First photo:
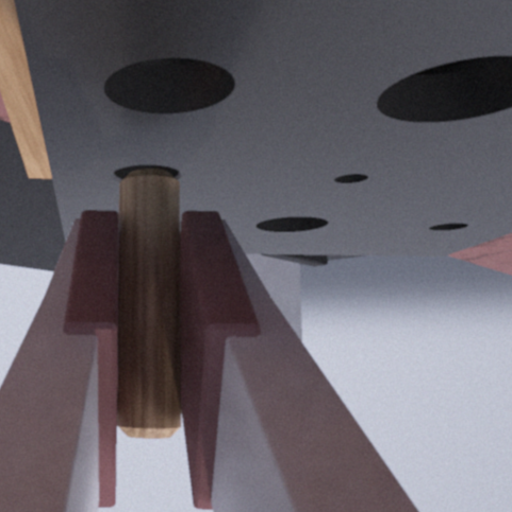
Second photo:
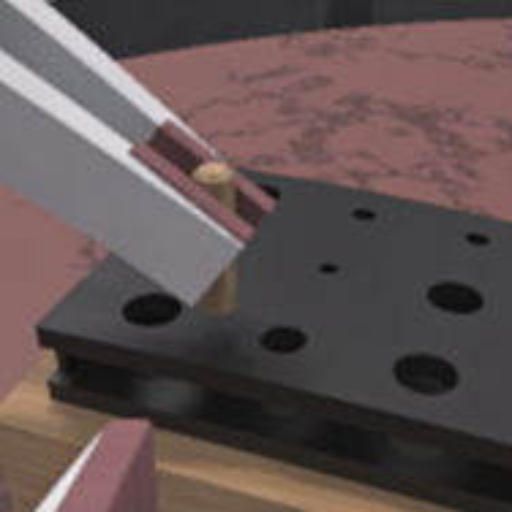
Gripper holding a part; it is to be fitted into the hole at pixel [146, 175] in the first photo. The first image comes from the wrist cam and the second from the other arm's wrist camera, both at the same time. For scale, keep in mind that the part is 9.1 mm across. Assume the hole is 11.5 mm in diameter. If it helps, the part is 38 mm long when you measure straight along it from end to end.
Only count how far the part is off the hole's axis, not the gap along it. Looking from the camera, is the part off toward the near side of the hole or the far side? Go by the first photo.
Near side
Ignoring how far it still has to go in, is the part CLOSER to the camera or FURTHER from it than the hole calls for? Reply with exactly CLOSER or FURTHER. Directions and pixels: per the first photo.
CLOSER
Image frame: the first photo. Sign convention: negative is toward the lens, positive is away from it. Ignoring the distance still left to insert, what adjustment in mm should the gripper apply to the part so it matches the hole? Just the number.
17.0
